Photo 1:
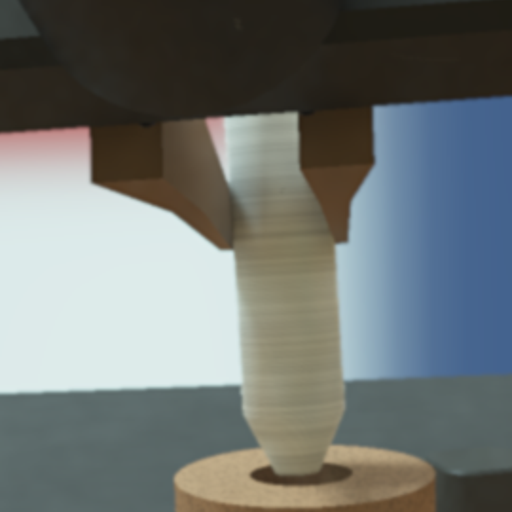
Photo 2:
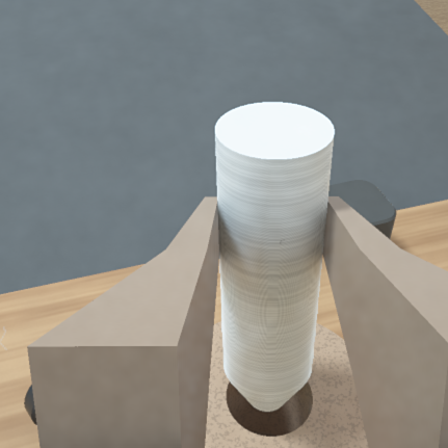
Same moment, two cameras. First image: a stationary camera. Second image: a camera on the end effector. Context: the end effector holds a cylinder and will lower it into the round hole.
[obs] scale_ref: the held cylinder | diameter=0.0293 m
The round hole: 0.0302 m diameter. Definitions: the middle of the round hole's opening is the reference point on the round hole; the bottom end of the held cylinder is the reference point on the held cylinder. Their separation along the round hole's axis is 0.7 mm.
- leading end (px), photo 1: x=297, y=471
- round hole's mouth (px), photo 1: x=301, y=473
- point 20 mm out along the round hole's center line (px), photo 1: x=299, y=405
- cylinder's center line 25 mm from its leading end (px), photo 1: x=292, y=385
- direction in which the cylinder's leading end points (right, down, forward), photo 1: [0.06, 0.99, 0.12]
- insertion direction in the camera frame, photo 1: [0.03, 0.98, 0.20]
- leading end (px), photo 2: x=266, y=395
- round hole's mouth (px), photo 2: x=269, y=395
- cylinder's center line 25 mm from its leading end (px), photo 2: x=268, y=346
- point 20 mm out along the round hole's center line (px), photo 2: x=273, y=361
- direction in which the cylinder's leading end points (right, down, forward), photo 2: [0.00, 0.82, 0.58]
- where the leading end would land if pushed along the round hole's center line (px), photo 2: x=266, y=396
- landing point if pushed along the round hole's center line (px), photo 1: x=297, y=473
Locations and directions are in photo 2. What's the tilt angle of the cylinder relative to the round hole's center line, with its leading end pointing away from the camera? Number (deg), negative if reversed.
-4
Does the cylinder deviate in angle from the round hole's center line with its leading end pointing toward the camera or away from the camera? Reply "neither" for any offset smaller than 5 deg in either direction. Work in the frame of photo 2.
neither
